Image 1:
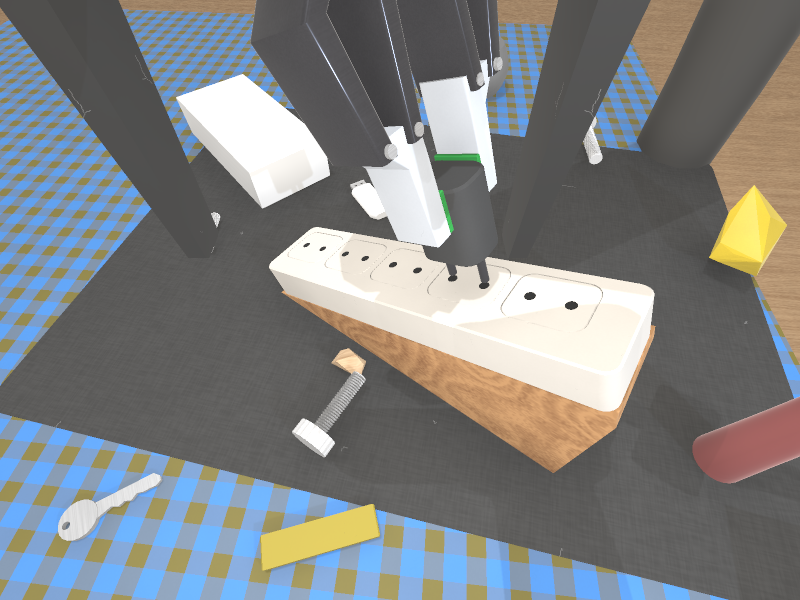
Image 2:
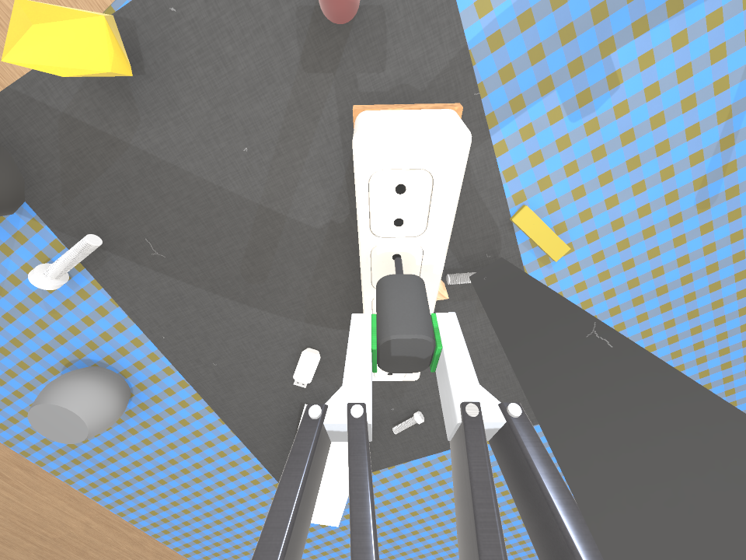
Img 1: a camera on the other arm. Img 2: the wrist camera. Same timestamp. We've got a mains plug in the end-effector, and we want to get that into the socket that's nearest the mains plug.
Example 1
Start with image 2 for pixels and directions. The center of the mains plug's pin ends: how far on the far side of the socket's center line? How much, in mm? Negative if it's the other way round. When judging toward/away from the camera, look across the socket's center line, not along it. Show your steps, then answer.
Image 2: tip at (397, 271), socket at (396, 269)
Image 1: tip at (468, 277), socket at (468, 281)
Let g be the gap along the axis, d the offset away from image 2's camera, and s the offset to the right in image 2
s ≈ 0.7 mm
In image 2 it looks 1.6 mm out along the axis: 0.69 g + 0.73 d = 1.6
In image 1 it looks 1.1 mm across the axis (right is positive): -0.83 d - 0.56 s = 1.1
Solving: g = 4.2 mm, d = -1.8 mm
Answer: -1.8
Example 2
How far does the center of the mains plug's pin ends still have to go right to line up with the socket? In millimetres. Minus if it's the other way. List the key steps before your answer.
Tip at (397, 271), socket at (396, 269)
Gap along the axis ≈ 4.2 mm
Pushed straight in, it lands at (396, 266)
Its miss has a component of 1.1 px right
Scale that way ≈ 1.63 px/mm
Offset = 1.1 / 1.63 = 0.7 mm
Answer: -0.7
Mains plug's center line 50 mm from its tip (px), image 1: (445, 189)
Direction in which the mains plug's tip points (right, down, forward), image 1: [0.31, 0.71, 0.63]
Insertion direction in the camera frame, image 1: [0.31, 0.71, 0.63]
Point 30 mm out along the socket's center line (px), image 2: (399, 306)
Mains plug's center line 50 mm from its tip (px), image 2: (404, 343)
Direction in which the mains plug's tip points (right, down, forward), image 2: [0.00, -0.71, 0.70]
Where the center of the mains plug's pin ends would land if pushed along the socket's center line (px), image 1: (470, 283)
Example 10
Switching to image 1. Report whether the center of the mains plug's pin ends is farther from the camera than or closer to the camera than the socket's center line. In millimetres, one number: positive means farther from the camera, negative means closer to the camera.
-1.5
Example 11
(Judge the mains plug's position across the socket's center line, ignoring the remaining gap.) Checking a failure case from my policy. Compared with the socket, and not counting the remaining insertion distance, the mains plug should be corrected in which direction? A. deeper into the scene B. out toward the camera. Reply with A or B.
A
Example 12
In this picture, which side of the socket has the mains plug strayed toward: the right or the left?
It has strayed toward the right.
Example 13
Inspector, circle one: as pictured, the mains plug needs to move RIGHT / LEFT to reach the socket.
Left
